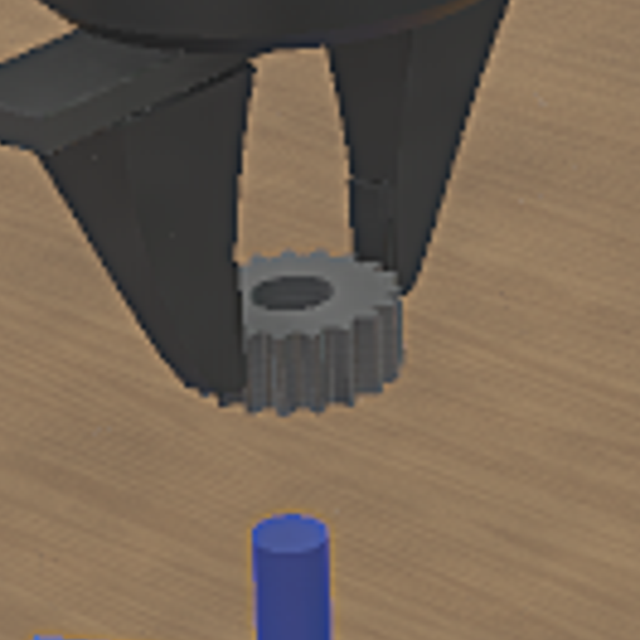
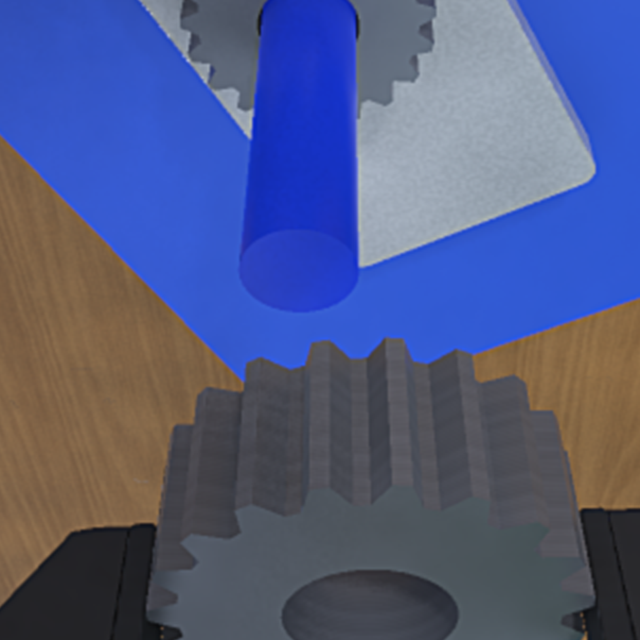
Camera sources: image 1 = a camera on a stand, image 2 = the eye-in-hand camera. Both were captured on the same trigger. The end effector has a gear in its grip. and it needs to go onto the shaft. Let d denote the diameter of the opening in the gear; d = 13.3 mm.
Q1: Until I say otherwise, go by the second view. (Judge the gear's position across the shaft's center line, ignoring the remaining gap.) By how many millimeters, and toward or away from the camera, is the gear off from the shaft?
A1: 3.1 mm toward the camera.
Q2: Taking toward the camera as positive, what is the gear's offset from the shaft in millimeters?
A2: 3.1 mm
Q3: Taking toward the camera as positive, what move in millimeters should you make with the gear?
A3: -3.1 mm
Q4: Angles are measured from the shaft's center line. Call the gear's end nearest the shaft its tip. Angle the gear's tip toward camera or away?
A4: toward
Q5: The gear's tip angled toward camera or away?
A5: away
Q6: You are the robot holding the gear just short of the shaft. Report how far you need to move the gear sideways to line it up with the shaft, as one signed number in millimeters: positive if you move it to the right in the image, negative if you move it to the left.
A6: -6.4 mm
